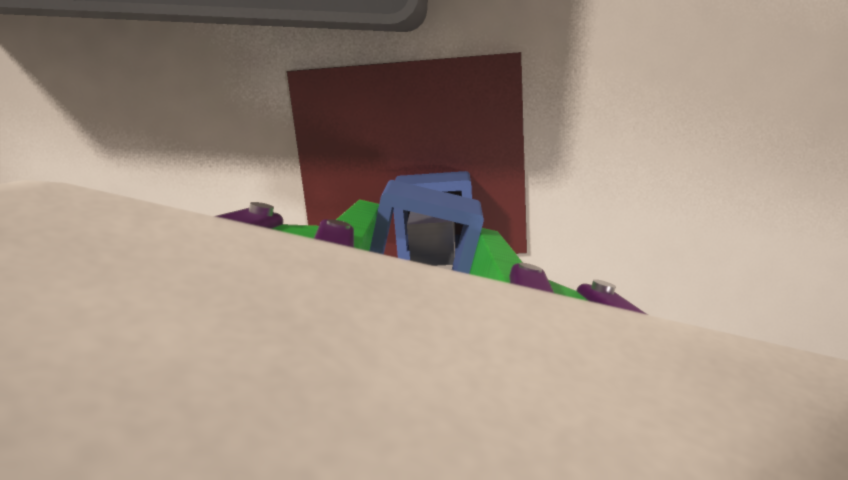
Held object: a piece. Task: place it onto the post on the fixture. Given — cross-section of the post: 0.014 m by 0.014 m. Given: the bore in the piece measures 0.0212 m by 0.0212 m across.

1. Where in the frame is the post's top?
[431, 244]
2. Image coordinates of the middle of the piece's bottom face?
[424, 234]
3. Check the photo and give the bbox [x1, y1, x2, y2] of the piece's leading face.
[369, 178, 481, 287]
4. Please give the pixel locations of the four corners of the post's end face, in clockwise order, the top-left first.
[406, 224], [452, 221], [455, 264], [410, 267]
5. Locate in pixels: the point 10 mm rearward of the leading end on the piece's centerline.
[422, 244]
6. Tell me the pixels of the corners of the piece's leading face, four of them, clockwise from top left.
[388, 178], [481, 200], [458, 287], [369, 266]
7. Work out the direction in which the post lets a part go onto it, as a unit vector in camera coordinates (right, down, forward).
[0.04, -0.29, 0.95]
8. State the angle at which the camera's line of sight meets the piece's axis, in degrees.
17
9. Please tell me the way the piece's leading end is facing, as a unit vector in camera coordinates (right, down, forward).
[0.04, -0.29, 0.95]
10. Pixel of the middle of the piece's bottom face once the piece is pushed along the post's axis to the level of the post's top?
[425, 228]
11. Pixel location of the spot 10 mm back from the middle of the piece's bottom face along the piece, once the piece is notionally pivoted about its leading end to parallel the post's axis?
[422, 244]
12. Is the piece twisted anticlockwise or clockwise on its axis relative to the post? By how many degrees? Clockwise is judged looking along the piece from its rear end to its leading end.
18° clockwise
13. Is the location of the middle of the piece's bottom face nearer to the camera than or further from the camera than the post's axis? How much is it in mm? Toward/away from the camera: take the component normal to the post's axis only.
4.9 mm nearer
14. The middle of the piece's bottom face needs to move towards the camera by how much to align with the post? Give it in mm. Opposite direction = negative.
-4.9
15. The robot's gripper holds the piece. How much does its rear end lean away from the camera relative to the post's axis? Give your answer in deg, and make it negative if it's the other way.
0
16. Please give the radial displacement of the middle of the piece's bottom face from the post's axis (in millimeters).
5.5
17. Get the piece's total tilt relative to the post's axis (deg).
0
